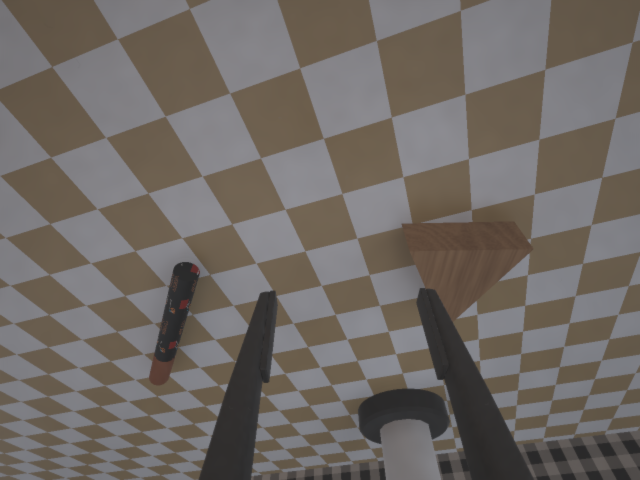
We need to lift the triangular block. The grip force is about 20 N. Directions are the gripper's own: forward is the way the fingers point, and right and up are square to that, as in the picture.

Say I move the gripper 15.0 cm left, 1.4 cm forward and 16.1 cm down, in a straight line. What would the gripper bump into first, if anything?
Nothing

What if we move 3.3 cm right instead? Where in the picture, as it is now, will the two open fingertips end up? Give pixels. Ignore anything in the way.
[352, 296] and [493, 293]

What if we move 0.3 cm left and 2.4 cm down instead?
[276, 330] and [403, 328]
